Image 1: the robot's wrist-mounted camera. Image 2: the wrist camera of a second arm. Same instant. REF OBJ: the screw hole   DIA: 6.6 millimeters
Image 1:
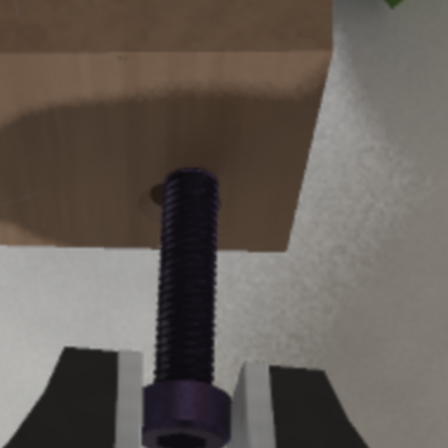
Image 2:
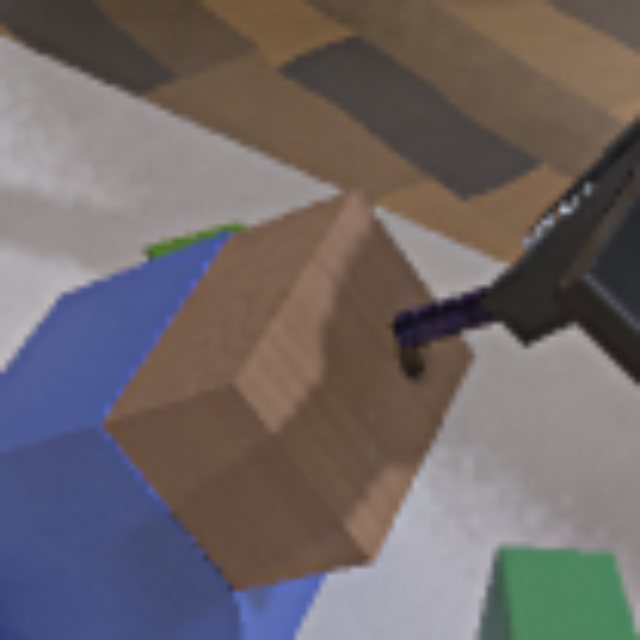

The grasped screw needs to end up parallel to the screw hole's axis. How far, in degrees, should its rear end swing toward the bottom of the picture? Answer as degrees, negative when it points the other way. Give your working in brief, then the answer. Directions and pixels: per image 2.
Tip at [403, 331]
10 mm back along its center line: [455, 315]
If it were straight, that would be at [455, 315]
The difference has a component of 0.0 px toward the bottom of the picture
At about 6.64 px/mm, that's 0.0 / 6.64 = 0.0 mm
Its rear end leans asin(0.0 / 10) = 0° that way
Answer: 0
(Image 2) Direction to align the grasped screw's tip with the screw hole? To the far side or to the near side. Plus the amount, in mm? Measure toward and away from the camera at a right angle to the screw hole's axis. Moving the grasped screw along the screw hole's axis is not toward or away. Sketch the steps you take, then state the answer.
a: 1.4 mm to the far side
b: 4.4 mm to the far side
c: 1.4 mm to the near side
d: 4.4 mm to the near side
Image 2: tip at [403, 331], screw hole at [416, 358]
Image 1: tip at [190, 181], screw hole at [179, 204]
Let g be the gap along the axis, d the offset away from image 2's camera, and s the offset downward in image 2
s ≈ -4.6 mm
In image 2 it looks -0.7 mm out along the axis: 0.82 g + 0.58 d + 0.01 s = -0.7
In image 1 it looks 1.1 mm across the axis (right is positive): 0.86 d - 0.5 s = 1.1
Solving: g = 0.2 mm, d = -1.4 mm
Answer: a
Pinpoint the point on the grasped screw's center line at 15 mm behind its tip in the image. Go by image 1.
[186, 306]
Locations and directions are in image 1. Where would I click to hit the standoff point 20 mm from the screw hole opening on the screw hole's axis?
[172, 368]
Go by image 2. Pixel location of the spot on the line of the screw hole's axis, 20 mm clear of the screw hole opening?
[523, 327]
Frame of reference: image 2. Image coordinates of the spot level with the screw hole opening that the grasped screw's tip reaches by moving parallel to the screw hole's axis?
[402, 331]
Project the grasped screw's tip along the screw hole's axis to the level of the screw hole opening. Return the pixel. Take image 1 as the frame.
[190, 180]
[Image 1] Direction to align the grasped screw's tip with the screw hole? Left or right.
Left
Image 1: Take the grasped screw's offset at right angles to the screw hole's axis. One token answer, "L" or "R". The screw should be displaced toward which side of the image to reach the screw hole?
L
